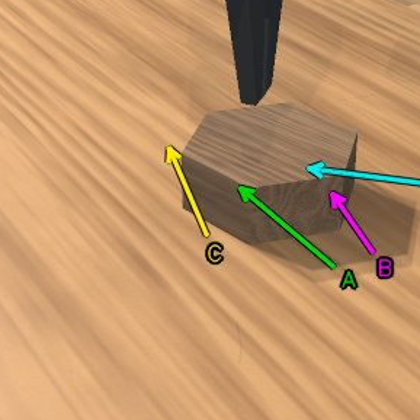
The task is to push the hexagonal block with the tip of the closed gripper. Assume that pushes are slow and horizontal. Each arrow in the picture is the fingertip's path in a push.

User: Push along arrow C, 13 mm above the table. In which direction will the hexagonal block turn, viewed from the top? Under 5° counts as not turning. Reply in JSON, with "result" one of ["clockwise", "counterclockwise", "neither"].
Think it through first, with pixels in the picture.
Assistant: The push goes from (206, 234) to (169, 148).
In the picture, it goes mostly up.
The center of mass is at (271, 168).
The push's line passes left of the center of mass.
Pushing up, left of the center of mass, turns it clockwise.
Answer: {"result": "clockwise"}
